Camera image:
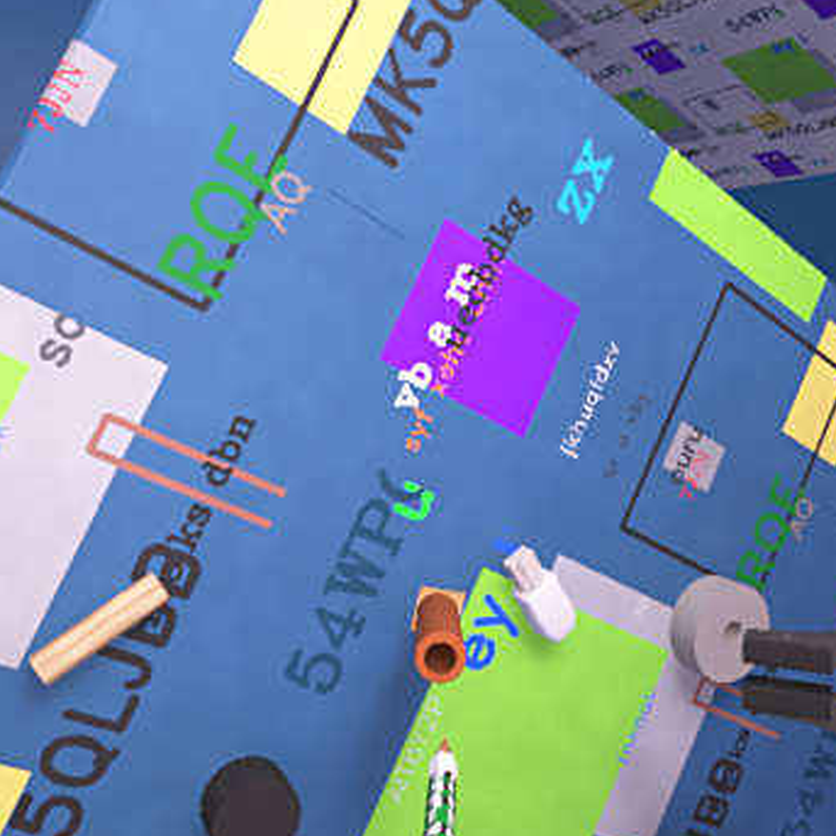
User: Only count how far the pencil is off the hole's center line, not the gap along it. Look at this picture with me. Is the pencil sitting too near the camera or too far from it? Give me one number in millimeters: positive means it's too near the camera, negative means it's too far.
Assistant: -13 mm
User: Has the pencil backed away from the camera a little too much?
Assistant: Yes
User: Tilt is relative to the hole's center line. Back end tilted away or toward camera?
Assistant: away
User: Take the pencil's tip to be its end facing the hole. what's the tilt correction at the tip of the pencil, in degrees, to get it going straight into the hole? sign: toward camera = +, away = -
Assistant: -3.9°
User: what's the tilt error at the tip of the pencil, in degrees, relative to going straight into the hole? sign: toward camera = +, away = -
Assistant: +3.9°
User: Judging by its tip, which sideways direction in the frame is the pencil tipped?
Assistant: Right
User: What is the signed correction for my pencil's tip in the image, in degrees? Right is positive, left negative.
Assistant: -3.3°
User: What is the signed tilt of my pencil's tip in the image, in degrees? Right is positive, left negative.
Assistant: 3.3°
